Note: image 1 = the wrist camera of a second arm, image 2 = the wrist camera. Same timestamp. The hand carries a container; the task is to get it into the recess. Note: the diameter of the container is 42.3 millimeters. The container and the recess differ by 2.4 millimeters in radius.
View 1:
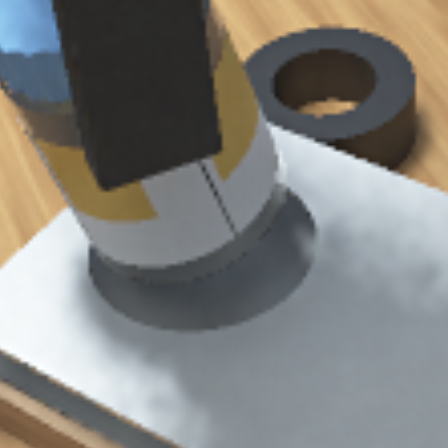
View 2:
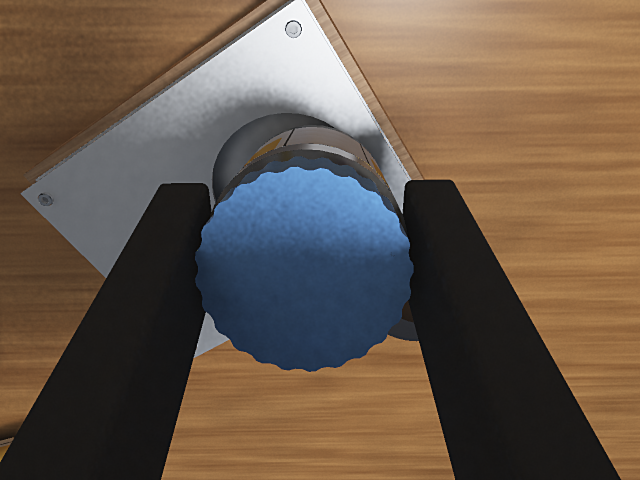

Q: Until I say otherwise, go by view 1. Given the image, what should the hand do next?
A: Tilt the container's tail end 12° right and 5° farther from the camera, pivoting on its leading end. Shift the container 7.3 mm closer to the camera. Then guide it straight in.
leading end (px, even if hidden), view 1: [189, 206]
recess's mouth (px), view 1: [202, 245]
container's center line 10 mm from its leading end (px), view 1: [173, 175]
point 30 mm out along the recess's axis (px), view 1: [183, 131]
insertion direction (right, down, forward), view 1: [0.09, 0.76, 0.65]
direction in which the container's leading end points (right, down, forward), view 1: [0.29, 0.65, 0.70]
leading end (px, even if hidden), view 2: [313, 196]
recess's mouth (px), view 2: [289, 188]
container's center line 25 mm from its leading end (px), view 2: [310, 217]
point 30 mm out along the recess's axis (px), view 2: [285, 237]
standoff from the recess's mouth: 4.4 mm
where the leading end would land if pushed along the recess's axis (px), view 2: [313, 189]
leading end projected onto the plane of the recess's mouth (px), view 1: [192, 222]
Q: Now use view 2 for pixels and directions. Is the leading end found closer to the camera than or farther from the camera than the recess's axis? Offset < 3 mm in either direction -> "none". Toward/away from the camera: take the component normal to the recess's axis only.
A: none
